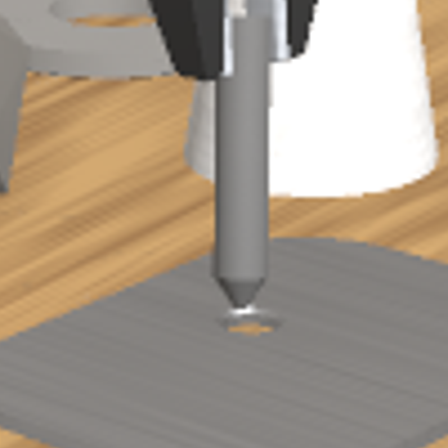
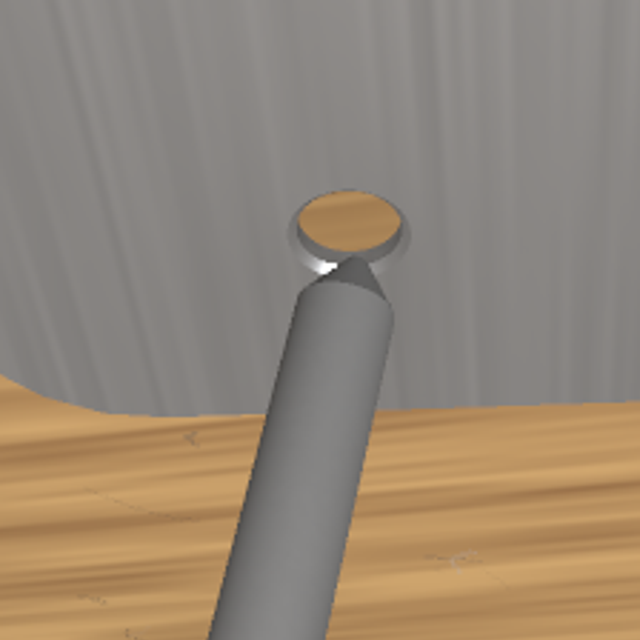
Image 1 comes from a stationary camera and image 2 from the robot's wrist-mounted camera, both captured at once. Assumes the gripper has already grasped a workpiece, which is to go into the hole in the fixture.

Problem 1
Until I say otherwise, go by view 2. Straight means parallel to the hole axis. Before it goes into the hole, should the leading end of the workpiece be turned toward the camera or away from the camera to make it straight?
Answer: away

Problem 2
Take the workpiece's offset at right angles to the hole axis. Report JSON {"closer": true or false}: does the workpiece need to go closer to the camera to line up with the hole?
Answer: {"closer": true}

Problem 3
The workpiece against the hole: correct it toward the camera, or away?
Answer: toward the camera

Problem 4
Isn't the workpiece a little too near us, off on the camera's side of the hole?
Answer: No

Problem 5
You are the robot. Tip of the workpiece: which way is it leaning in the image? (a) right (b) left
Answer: a

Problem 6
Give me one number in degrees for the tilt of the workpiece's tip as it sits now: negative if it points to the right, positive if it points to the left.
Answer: -10.6°
